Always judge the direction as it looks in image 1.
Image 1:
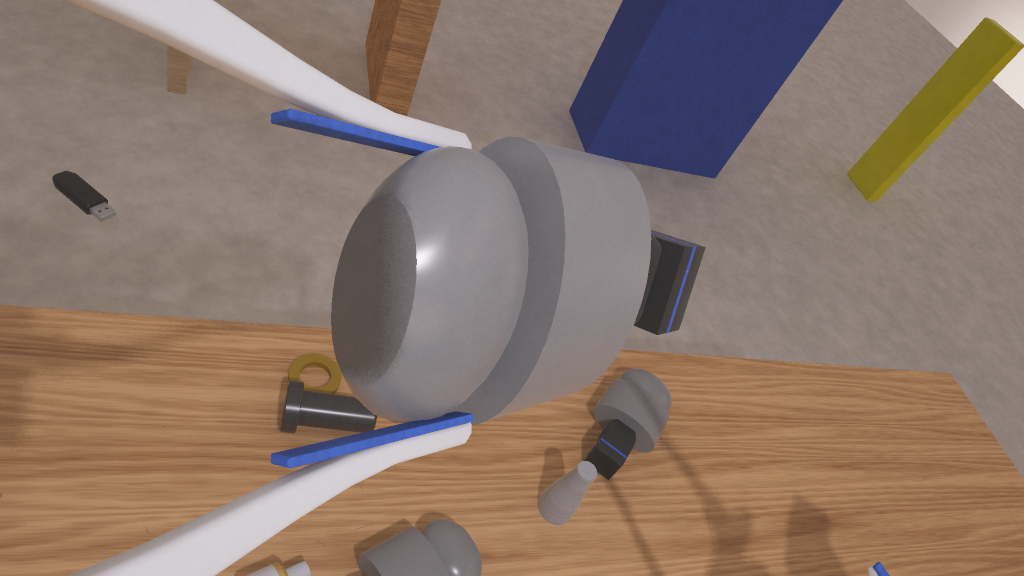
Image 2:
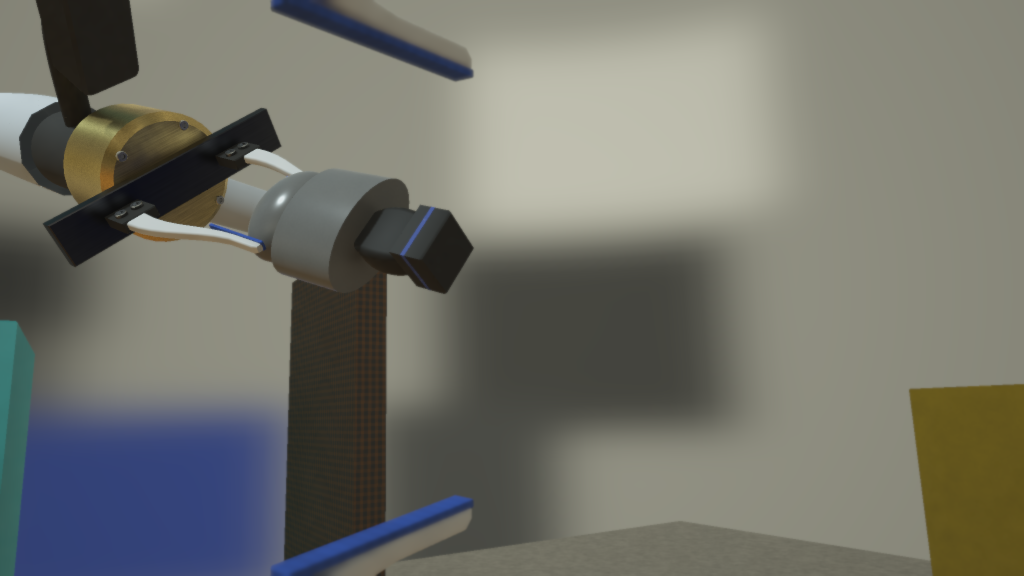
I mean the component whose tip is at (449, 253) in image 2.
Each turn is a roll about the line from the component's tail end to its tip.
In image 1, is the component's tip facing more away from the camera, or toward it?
Away

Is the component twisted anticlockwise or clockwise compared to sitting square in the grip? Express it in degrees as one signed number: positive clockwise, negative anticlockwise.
19.2
